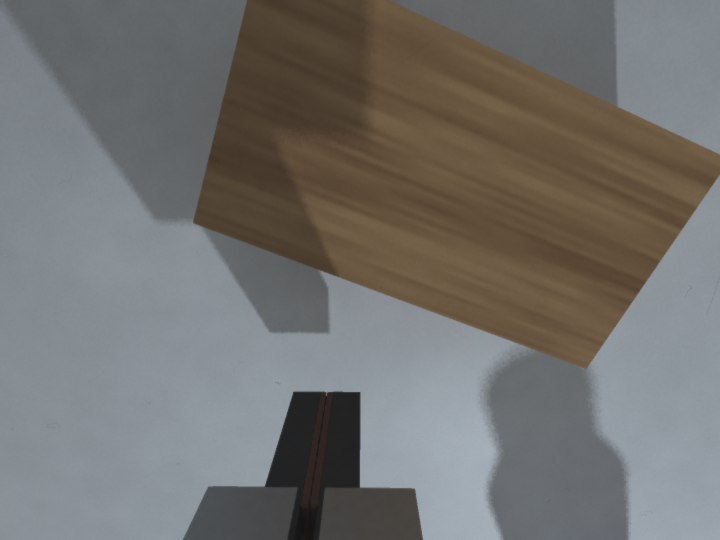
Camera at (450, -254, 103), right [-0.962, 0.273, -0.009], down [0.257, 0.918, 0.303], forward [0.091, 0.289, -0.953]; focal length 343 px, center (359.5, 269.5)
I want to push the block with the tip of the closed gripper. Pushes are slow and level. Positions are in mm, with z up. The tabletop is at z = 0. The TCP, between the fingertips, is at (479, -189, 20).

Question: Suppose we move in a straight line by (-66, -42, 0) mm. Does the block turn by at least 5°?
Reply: Yes

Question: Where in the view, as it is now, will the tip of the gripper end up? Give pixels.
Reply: (537, 210)

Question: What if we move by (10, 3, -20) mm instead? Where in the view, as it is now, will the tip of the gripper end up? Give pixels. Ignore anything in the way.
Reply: (308, 386)
